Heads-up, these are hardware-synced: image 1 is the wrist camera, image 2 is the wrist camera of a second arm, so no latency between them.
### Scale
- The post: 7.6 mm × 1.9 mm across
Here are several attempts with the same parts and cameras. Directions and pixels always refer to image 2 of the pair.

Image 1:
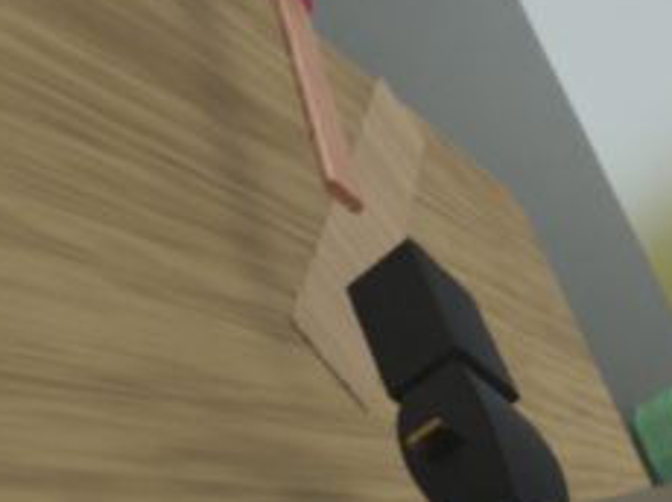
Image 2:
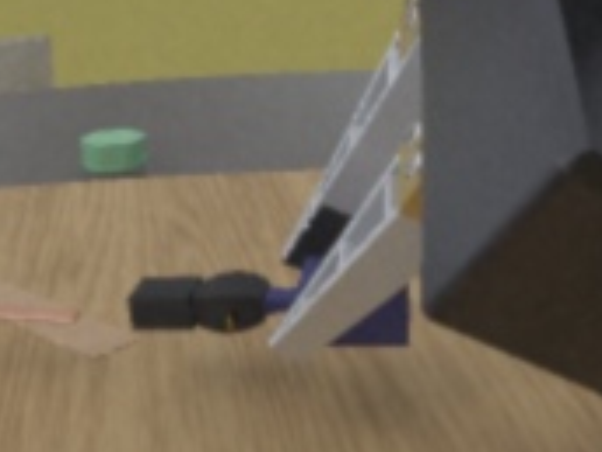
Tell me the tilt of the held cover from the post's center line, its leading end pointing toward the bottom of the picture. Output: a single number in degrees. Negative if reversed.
5
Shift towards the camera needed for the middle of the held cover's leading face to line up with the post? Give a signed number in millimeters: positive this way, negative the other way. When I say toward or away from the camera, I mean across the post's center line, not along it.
1.1
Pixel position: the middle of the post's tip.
(76, 316)

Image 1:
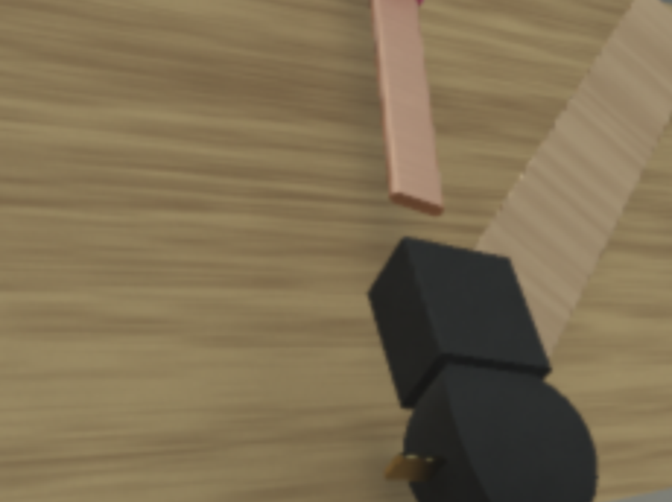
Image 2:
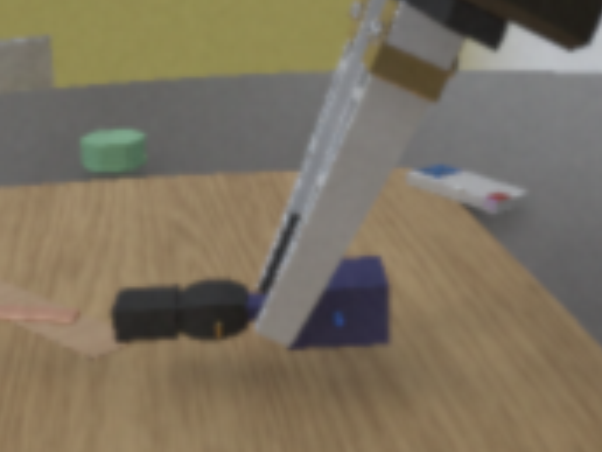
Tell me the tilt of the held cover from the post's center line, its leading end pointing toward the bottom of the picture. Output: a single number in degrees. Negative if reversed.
8
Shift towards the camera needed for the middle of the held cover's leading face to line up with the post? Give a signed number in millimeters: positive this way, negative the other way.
1.2
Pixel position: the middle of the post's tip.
(76, 316)

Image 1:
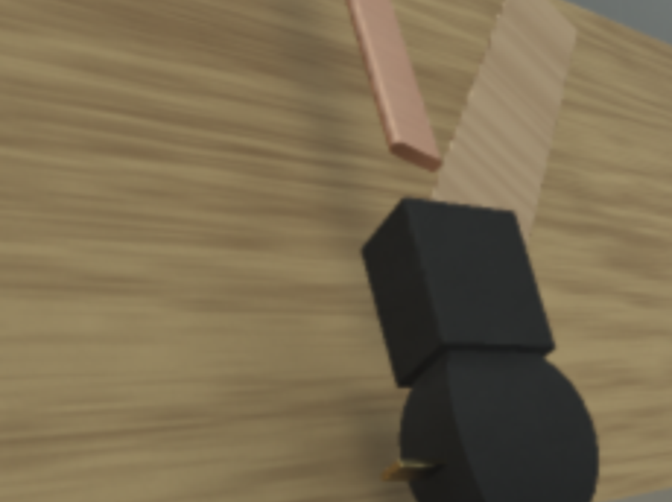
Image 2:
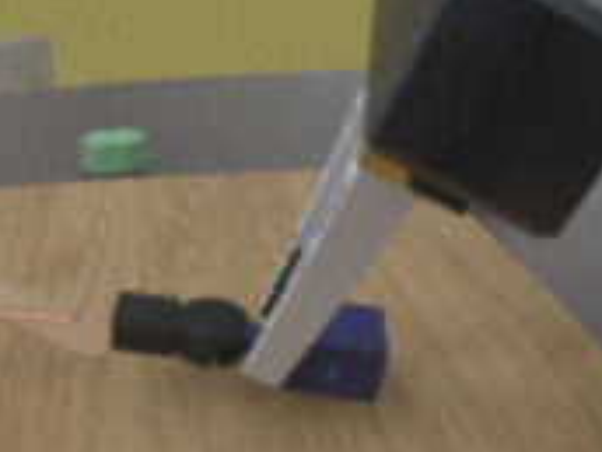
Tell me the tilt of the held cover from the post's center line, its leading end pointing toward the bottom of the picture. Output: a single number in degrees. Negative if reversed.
-3
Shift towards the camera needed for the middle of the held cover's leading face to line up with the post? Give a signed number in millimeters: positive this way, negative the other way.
0.0
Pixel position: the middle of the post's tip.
(76, 316)

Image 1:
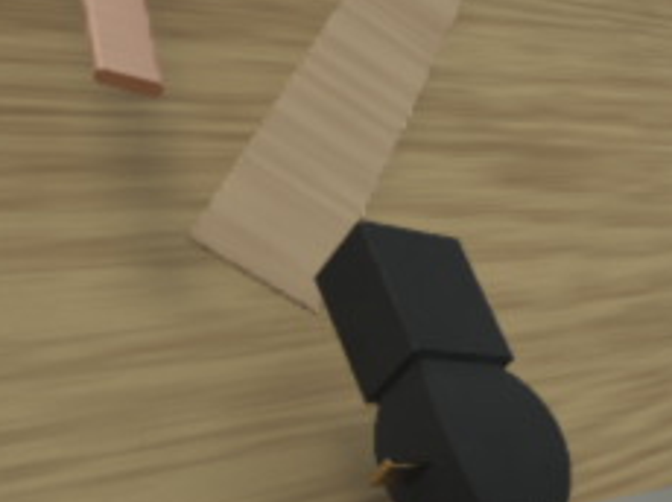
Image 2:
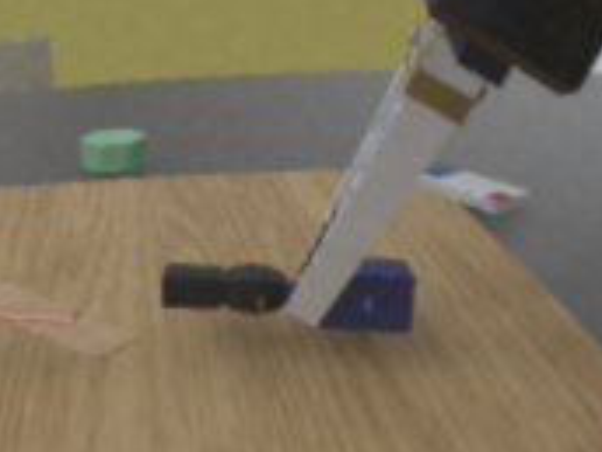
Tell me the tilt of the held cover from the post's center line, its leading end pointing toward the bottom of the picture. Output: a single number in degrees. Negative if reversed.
2
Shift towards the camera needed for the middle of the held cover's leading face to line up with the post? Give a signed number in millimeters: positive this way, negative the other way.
26.2
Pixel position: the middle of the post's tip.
(76, 316)

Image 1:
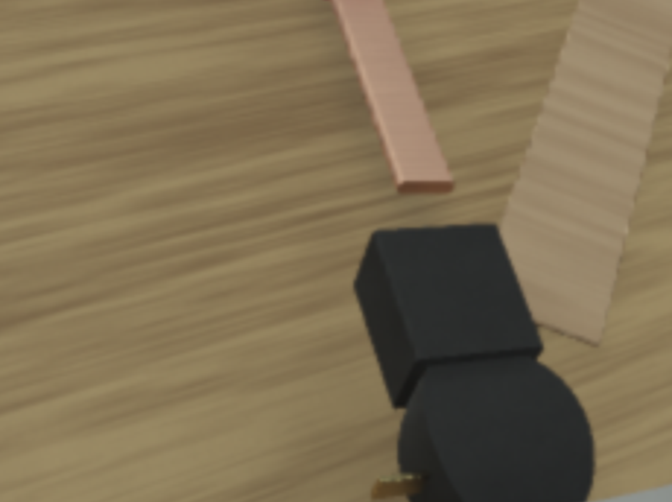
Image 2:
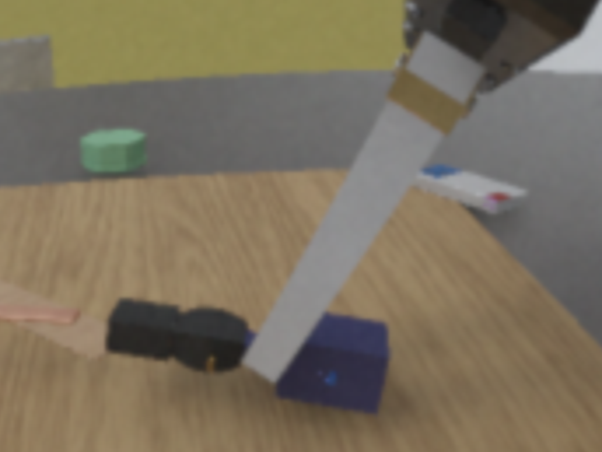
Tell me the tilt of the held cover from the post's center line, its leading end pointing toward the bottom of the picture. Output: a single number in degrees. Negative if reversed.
-5
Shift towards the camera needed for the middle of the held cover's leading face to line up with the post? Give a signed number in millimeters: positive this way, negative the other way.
-3.4
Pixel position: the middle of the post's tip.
(76, 316)
